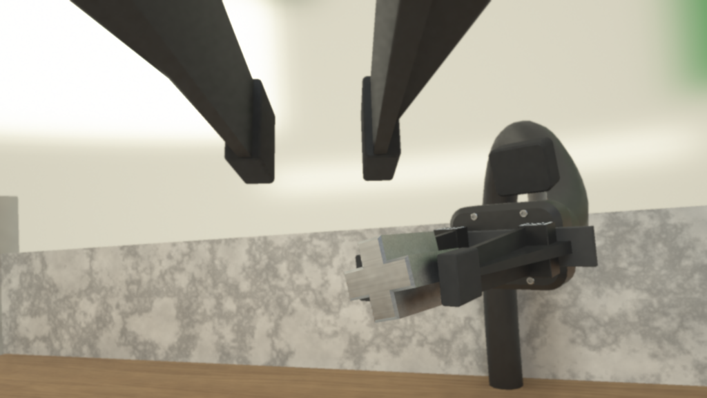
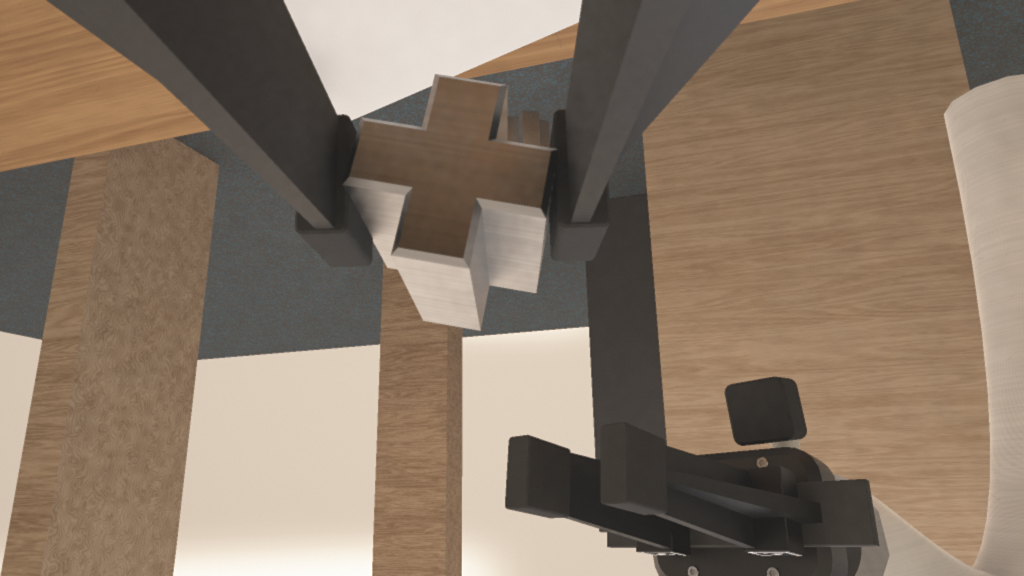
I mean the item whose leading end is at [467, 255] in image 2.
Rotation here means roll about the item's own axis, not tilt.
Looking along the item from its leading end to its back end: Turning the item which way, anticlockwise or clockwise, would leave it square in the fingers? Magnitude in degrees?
clockwise, 12 degrees
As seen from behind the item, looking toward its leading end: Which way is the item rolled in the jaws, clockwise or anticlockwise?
clockwise
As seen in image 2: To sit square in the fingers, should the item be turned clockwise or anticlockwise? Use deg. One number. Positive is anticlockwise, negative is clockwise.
12
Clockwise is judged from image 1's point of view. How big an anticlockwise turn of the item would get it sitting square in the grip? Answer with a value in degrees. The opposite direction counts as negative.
-12
